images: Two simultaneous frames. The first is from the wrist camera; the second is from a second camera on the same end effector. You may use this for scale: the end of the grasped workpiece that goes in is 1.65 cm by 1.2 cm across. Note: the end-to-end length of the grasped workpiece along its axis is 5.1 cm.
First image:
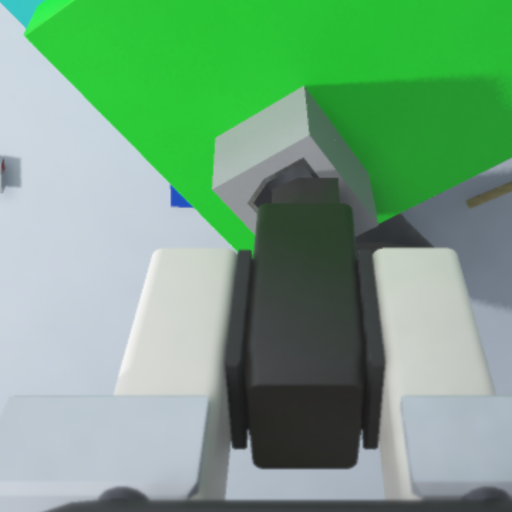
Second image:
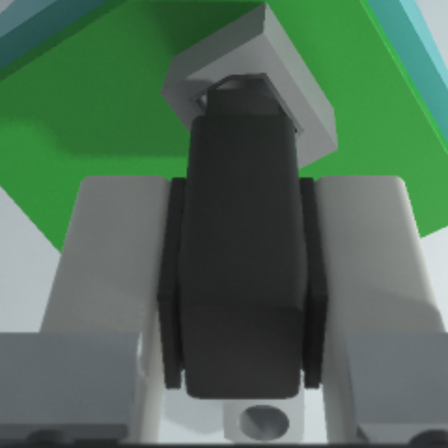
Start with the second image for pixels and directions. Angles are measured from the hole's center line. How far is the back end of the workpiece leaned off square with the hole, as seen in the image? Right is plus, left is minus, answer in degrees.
3.7°

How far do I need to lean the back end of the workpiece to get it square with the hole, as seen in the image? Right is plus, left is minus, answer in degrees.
-3.7°

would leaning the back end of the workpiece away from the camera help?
no

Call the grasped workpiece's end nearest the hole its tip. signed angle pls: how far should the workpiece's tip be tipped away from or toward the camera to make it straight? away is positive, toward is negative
+6.0°

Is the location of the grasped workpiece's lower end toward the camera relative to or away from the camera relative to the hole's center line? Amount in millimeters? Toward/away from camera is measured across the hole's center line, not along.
0 mm

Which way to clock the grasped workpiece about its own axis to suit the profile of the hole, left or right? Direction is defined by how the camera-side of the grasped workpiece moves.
left

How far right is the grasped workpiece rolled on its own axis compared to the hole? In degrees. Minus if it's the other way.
+32.5

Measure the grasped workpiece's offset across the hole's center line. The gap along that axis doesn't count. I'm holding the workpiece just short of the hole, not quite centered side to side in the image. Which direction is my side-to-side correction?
Rightward.
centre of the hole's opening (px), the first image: [297, 207]
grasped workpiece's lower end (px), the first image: [305, 214]
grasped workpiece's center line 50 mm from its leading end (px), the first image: [305, 423]
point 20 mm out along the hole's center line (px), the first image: [303, 282]
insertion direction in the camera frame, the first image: [-0.05, -0.67, 0.74]
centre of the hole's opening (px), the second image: [250, 121]
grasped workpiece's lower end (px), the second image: [242, 128]
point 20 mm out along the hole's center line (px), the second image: [244, 177]
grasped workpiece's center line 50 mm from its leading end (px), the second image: [242, 348]
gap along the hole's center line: 2 mm
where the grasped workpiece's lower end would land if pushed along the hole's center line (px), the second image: [243, 122]
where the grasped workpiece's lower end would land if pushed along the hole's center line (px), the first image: [304, 206]

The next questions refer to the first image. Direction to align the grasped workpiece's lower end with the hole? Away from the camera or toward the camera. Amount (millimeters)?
0 mm
